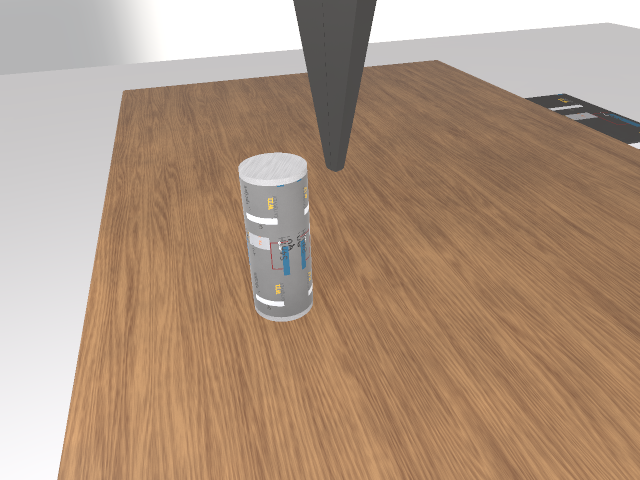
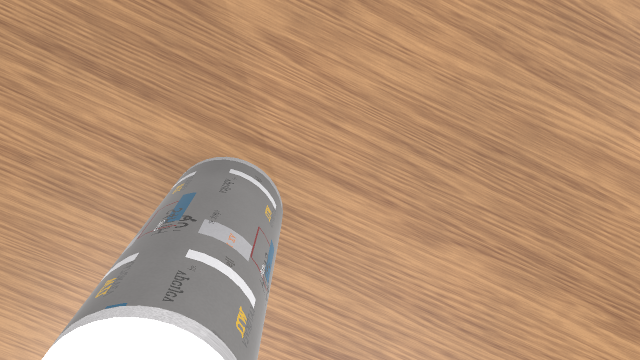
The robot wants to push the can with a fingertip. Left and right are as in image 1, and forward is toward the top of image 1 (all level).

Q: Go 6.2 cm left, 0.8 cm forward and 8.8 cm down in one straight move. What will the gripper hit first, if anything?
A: The can
